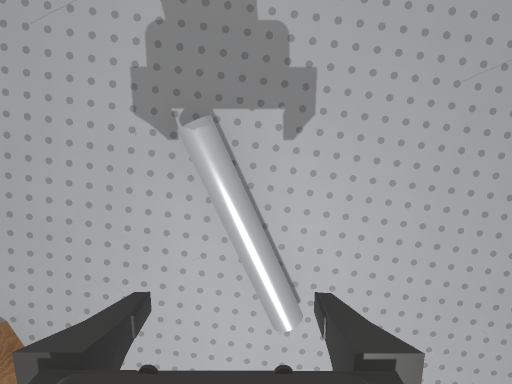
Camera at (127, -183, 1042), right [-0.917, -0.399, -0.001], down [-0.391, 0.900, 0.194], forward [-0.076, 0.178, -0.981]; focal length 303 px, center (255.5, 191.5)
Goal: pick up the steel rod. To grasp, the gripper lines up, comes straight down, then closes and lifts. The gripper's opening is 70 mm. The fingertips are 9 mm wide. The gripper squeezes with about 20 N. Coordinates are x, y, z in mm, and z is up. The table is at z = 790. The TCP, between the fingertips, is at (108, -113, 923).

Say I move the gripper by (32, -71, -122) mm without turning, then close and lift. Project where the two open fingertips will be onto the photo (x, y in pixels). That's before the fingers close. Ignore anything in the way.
(196, 123) and (287, 123)

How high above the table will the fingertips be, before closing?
11 mm

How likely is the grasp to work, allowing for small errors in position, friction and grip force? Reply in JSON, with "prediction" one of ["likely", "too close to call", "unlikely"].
{"prediction": "unlikely"}

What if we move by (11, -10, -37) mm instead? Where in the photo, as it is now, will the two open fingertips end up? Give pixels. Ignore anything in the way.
(161, 240) and (291, 241)
